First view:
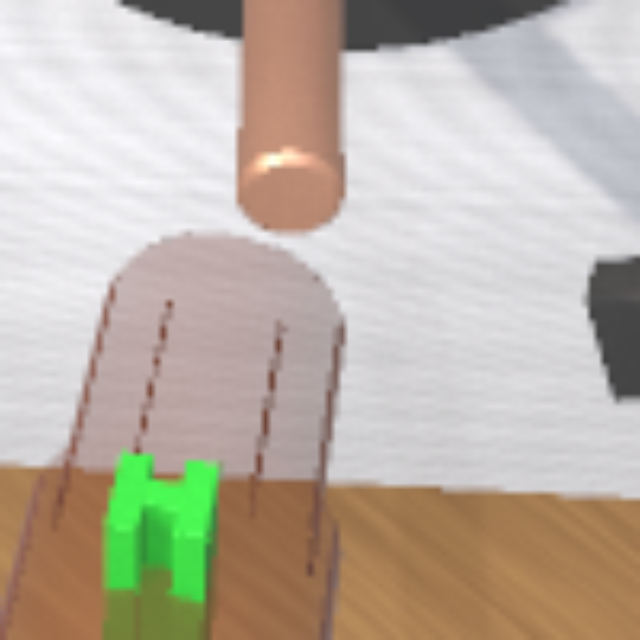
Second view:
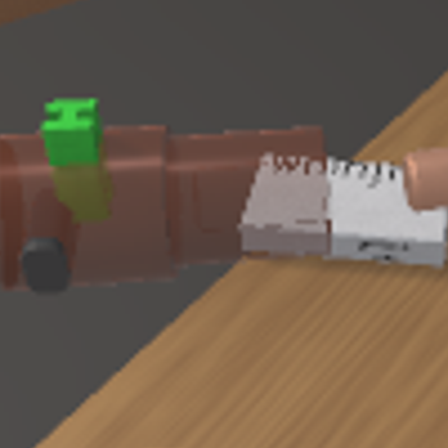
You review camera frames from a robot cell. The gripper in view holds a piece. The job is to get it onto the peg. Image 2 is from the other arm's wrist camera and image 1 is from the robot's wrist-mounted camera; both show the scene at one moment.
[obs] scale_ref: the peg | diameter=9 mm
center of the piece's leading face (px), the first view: [224, 323]
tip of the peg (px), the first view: [290, 199]
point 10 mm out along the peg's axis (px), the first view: [289, 281]
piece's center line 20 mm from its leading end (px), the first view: [189, 506]
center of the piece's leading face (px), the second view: [326, 190]
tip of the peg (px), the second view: [407, 182]
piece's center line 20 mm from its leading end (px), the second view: [193, 199]
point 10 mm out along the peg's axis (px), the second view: [340, 192]
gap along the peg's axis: 11.4 mm
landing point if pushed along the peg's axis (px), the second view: [399, 180]
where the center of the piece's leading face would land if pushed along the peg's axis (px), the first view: [227, 229]
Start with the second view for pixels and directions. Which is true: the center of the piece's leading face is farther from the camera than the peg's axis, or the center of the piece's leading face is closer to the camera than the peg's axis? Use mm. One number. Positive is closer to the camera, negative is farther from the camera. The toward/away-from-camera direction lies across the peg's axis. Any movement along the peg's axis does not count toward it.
-6.1
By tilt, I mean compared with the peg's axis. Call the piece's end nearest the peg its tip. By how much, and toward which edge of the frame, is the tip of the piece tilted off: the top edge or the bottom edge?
4° toward the bottom edge
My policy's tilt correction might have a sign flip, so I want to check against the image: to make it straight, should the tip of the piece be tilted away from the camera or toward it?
The tip should be tilted away from the camera.
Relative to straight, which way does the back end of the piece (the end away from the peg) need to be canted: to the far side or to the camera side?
Camera side
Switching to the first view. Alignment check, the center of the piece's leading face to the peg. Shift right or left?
right
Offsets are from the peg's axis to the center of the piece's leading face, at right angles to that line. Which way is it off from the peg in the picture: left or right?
Left
